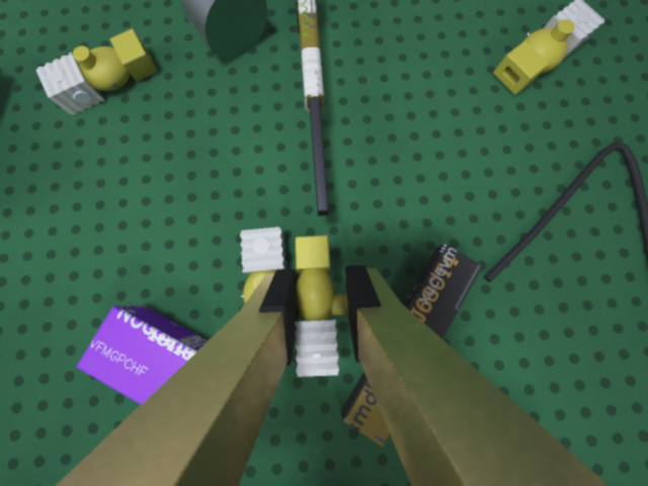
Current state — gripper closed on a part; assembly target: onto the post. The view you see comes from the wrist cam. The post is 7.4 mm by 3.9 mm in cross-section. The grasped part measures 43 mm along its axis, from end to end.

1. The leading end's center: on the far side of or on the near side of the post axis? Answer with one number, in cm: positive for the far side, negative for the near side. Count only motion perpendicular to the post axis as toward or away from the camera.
+0.15
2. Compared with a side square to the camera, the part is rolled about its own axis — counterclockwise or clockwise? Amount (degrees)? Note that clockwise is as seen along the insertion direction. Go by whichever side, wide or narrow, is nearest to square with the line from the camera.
Counterclockwise, 3 deg
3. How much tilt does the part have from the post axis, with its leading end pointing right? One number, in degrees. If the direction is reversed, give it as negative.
+1
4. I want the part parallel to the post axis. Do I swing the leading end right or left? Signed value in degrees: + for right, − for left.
-1
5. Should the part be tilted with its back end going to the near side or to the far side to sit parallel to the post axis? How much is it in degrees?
Far side, 4 deg
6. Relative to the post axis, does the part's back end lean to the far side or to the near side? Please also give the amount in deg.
Near side, 4 deg
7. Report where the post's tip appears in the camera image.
(323, 213)
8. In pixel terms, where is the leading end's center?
(312, 241)
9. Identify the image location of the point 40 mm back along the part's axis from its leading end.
(318, 361)
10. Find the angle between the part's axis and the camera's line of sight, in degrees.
75 deg
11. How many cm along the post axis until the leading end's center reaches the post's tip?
0.96 cm
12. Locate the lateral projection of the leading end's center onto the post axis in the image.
(325, 239)
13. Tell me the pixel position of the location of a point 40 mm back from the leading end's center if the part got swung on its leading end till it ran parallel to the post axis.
(321, 359)
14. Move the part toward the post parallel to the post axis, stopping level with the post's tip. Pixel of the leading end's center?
(311, 215)
